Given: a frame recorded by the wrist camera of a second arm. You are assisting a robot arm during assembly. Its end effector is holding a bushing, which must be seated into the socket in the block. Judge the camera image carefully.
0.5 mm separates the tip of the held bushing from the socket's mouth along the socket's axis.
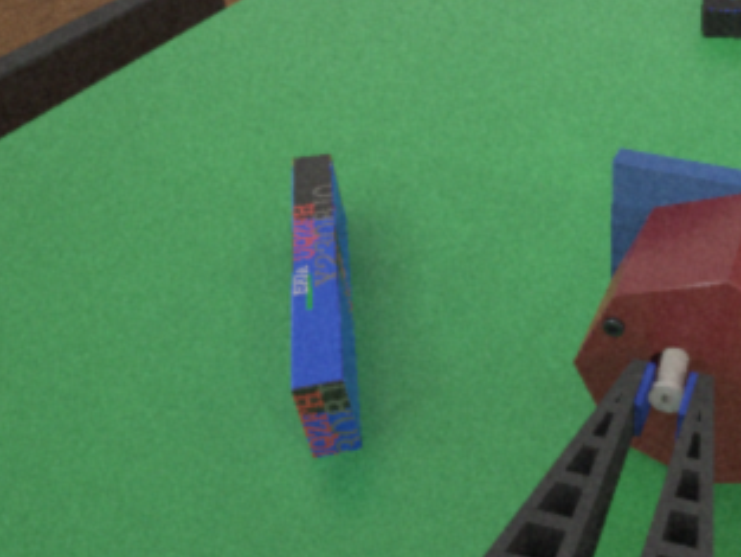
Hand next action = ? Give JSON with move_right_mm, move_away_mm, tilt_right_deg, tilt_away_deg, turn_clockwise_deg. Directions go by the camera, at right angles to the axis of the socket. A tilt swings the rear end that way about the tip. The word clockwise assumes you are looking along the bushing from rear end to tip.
{"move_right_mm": -2.4, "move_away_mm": 4.0, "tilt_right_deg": -5, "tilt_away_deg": 1, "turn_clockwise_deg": 0}

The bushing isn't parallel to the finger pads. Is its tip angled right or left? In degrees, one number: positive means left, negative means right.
5
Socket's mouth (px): (664, 362)
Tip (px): (675, 357)
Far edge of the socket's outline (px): (661, 371)
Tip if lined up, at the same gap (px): (664, 363)
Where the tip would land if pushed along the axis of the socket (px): (675, 356)
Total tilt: 5°
